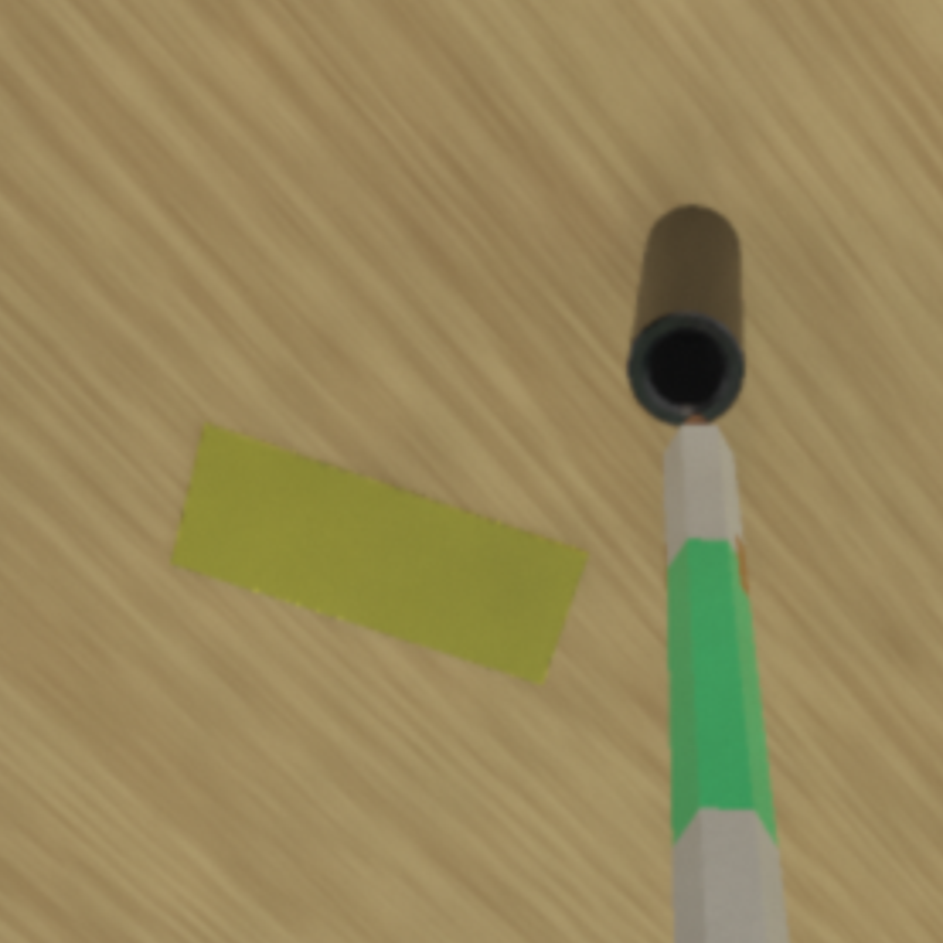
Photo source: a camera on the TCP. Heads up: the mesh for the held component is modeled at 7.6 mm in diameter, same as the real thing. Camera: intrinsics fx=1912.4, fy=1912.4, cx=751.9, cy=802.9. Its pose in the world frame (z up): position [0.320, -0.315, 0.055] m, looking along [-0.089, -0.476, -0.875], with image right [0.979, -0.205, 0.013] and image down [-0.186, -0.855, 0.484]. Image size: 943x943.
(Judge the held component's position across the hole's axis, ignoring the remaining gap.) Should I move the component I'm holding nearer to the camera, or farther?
I should move it nearer.
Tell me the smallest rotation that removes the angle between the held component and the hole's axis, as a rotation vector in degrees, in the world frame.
[-1, -2, 0]
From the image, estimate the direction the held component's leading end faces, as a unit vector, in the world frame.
[-0.03, 0.02, -1.00]
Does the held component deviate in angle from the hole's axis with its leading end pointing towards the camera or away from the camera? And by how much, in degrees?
Towards, 1°
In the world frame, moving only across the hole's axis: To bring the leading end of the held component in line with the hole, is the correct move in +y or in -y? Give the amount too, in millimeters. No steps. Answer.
+y, 1.6 mm
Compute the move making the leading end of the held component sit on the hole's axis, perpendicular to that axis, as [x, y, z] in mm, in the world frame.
[-1.0, 1.6, 0.0]
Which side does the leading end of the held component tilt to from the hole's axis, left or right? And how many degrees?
Left, 2°
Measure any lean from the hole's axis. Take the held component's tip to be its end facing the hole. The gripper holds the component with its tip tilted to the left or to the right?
The tip is tilted to the left.
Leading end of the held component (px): [695, 415]
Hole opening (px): [685, 371]
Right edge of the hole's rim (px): [724, 373]
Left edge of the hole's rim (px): [647, 369]
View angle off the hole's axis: 16°
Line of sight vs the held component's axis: 18°
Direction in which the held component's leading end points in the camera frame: [-0.05, -0.50, 0.87]
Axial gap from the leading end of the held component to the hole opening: 13.0 mm
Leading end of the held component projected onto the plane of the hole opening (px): [697, 382]
